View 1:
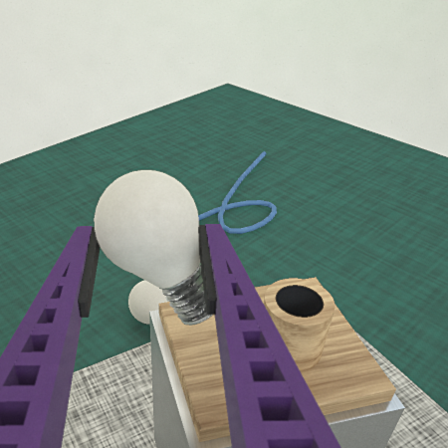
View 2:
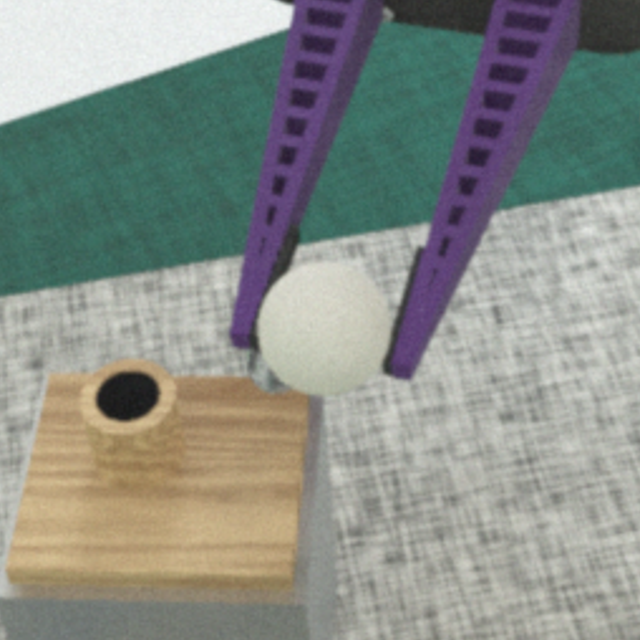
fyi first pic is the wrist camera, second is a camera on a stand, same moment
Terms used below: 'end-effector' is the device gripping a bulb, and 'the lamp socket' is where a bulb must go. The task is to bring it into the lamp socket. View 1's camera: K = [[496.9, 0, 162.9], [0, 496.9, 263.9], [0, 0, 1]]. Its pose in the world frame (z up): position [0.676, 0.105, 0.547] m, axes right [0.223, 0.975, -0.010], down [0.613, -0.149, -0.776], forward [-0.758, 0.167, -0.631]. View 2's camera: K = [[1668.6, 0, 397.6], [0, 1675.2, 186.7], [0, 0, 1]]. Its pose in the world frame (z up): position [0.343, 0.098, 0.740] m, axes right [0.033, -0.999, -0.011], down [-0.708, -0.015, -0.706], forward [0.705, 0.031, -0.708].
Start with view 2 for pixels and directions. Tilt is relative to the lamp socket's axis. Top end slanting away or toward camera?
toward

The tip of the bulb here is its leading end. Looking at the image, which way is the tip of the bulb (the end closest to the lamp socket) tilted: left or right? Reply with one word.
left

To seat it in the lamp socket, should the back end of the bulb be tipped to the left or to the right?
left

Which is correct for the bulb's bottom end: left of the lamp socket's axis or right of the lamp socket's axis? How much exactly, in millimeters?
right, 33.2 mm

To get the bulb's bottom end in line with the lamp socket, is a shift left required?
yes

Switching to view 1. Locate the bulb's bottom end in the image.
[202, 310]

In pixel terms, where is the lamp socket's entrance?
[299, 300]

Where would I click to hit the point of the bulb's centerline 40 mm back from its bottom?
[128, 193]

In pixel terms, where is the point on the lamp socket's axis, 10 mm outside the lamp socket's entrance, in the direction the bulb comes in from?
[304, 276]

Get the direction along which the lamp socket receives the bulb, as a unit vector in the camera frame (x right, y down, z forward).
[0.01, 0.78, 0.63]

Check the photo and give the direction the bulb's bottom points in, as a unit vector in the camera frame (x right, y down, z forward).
[0.51, 0.79, 0.33]

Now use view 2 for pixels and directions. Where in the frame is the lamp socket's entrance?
[127, 395]

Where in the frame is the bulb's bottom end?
[273, 364]

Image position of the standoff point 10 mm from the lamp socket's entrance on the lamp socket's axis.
[122, 368]

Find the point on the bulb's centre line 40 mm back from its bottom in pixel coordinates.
[341, 316]

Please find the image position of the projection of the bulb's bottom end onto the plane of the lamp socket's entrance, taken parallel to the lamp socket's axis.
[275, 384]

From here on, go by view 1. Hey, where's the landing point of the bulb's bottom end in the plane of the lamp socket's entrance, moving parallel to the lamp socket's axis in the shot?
[201, 327]

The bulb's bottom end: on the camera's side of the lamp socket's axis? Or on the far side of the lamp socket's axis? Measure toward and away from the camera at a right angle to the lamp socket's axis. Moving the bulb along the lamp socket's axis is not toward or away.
camera's side

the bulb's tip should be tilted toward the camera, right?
no

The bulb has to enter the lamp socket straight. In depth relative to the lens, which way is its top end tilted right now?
Away from the lens
